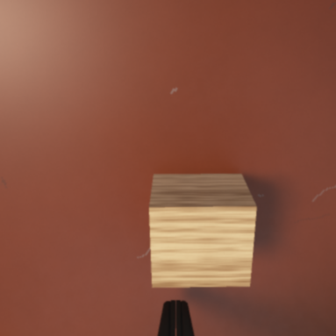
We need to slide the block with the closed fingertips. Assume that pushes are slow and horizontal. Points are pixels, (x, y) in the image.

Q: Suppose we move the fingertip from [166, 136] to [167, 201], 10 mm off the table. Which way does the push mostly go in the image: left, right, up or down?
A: down

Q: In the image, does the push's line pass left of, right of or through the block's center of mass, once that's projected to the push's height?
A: Left of it

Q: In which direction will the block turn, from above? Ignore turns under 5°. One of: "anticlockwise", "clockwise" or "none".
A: anticlockwise
